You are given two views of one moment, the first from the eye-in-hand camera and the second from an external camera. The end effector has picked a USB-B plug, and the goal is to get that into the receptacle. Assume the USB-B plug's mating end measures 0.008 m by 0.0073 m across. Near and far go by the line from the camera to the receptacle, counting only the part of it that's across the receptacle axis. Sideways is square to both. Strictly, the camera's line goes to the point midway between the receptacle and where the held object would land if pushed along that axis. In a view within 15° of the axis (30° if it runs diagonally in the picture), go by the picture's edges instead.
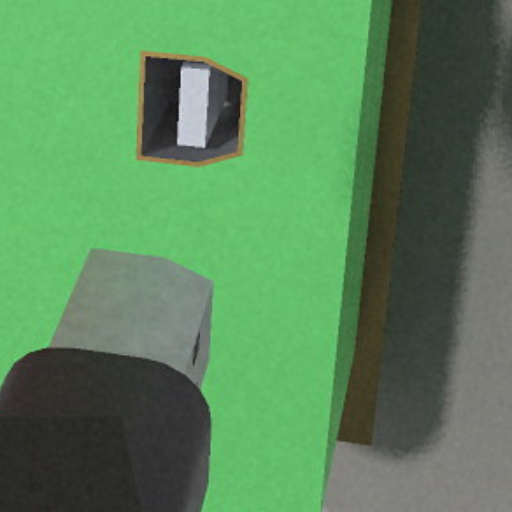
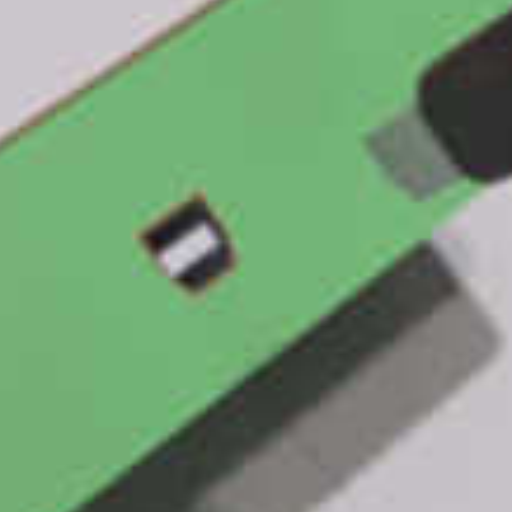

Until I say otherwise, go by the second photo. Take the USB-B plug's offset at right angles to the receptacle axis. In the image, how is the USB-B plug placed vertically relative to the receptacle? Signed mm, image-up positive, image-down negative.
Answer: -3.6 mm
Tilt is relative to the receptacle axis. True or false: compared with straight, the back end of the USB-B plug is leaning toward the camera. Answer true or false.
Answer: true
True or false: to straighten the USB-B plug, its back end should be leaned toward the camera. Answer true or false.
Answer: false
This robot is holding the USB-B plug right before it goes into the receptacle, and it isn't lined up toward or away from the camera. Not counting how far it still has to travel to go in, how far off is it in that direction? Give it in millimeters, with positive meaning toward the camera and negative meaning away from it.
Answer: -1.5 mm
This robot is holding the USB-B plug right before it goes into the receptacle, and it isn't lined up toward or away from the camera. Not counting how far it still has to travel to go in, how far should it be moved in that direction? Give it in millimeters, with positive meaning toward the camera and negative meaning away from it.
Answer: +1.5 mm
